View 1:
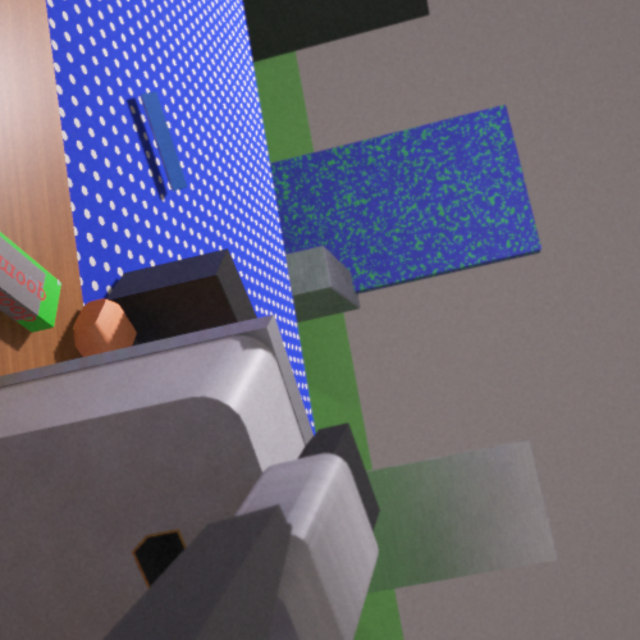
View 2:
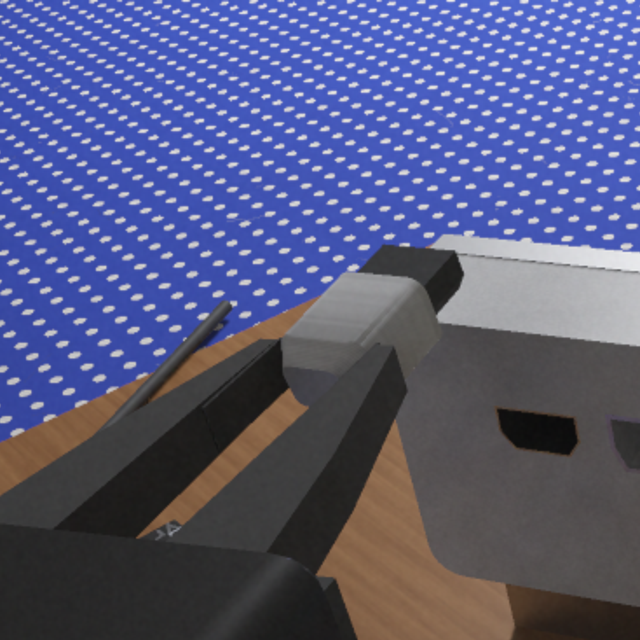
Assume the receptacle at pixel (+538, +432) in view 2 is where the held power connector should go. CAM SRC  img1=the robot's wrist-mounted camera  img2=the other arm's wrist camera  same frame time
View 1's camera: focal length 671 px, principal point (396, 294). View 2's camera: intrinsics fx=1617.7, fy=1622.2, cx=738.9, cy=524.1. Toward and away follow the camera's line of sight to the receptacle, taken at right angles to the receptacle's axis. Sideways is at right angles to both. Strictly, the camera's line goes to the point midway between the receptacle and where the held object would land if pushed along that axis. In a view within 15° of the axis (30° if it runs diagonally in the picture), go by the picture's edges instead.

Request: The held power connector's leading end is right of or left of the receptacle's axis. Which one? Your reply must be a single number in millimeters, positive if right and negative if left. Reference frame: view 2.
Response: -39.0

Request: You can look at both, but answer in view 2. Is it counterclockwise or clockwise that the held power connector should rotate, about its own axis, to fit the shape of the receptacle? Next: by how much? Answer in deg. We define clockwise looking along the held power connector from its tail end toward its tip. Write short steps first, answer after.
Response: Across its tip, its midline runs from (419, 246) to (434, 285)
Matched to the receptacle, that would run from (421, 246) to (433, 285)
So it's rolled about 4° counterclockwise
=> 4° clockwise

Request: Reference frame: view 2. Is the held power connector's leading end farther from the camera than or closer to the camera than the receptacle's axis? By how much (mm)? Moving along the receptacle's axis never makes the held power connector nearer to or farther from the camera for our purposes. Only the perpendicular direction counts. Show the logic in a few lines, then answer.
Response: View 2: tip at (427, 266), receptacle at (538, 432)
View 1: tip at (340, 471), receptacle at (169, 573)
Let g be the gap along the axis, d the offset away from view 2's camera, and s the offset to the right in view 2
s ≈ -39.0 mm
In view 2 it looks -13.1 mm out along the axis: 0.7 g + 0.71 d + 0.06 s = -13.1
In view 1 it looks 19.2 mm across the axis (right is positive): -1.0 d - 0.04 s = 19.2
Solving: g = 2.5 mm, d = -17.6 mm
=> 17.6 mm closer

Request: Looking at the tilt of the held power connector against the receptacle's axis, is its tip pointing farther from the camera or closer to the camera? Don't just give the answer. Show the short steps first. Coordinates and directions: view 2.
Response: If it were straight, the held power connector would be seen about 43° from end-on
It's seen about 51° from end-on
Its tail end leans 51 - 43 = 8° farther from the camera, so its tip points closer to the camera
=> closer
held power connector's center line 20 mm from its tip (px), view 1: (308, 541)
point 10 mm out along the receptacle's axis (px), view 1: (150, 613)
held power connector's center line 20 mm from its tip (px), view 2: (373, 326)
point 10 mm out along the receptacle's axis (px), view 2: (518, 459)
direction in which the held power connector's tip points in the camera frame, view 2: [0.40, -0.67, 0.62]
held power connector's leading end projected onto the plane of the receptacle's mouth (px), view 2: (432, 260)
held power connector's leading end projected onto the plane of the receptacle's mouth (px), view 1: (341, 463)

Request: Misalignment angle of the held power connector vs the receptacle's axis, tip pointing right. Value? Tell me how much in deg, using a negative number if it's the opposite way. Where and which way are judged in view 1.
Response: 8

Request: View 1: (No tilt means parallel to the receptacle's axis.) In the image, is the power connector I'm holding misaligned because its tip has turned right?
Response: Yes
